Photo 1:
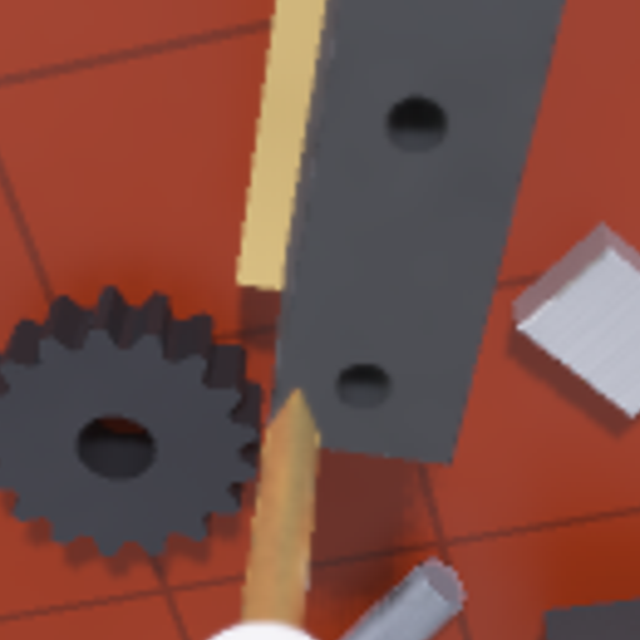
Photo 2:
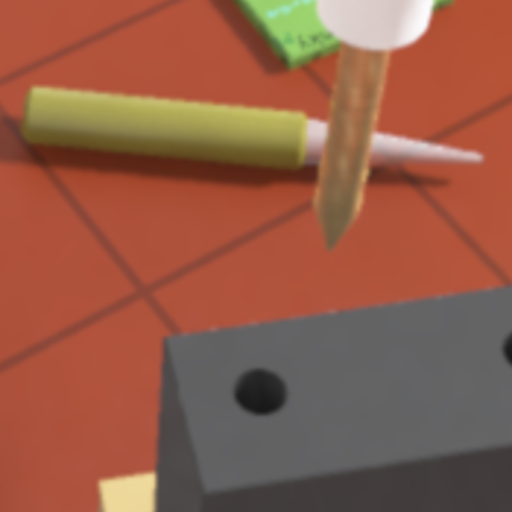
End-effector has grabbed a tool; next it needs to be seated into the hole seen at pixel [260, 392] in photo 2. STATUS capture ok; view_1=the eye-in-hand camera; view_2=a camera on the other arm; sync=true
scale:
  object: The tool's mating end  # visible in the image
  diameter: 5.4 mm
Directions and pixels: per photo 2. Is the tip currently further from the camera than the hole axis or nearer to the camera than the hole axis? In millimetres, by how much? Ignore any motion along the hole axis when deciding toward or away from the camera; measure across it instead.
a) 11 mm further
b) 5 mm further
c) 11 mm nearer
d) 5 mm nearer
a

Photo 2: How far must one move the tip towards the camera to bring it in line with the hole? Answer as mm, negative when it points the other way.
+11

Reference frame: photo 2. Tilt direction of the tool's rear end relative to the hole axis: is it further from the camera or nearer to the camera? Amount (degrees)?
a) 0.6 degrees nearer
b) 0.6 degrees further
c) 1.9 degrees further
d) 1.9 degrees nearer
c

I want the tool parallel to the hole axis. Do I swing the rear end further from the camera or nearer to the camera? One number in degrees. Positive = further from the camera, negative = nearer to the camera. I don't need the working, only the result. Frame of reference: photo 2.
-1.9

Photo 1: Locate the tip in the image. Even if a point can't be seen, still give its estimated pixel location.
[297, 392]

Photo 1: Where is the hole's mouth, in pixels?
[363, 386]

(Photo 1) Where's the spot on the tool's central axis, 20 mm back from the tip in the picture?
[284, 512]

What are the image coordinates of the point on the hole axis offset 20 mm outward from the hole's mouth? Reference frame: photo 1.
[363, 495]

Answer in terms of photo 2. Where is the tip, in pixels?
[329, 249]

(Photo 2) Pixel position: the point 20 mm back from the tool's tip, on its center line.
[348, 141]

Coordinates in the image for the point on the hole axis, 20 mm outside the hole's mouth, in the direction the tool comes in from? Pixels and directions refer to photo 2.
[271, 299]

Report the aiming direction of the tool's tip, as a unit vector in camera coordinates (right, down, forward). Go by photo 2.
[-0.02, 0.70, 0.72]

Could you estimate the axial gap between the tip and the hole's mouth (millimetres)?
16 mm

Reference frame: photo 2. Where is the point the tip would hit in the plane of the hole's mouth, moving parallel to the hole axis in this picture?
[317, 324]

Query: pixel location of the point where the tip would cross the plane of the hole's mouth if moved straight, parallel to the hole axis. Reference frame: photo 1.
[303, 310]

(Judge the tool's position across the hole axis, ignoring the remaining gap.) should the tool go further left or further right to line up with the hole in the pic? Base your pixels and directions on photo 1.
further right

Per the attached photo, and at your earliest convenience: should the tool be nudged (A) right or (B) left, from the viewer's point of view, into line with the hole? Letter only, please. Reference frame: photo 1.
A
